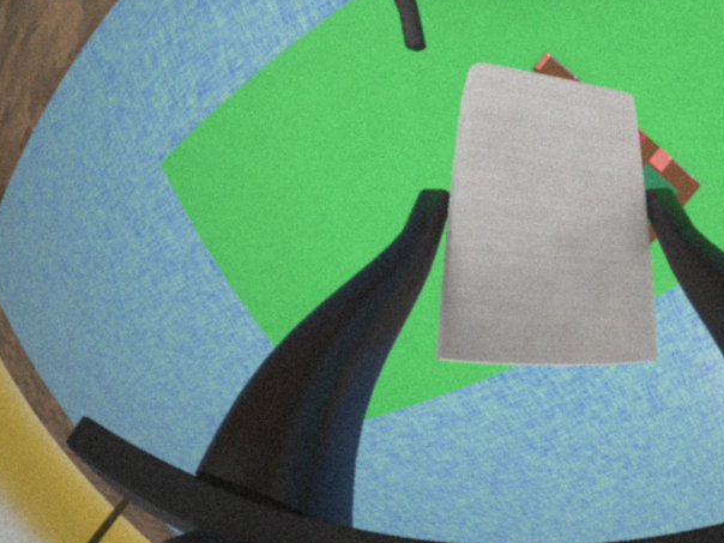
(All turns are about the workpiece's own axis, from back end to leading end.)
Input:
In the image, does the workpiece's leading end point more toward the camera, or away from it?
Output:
away

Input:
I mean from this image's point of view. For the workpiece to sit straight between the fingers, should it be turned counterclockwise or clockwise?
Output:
counterclockwise
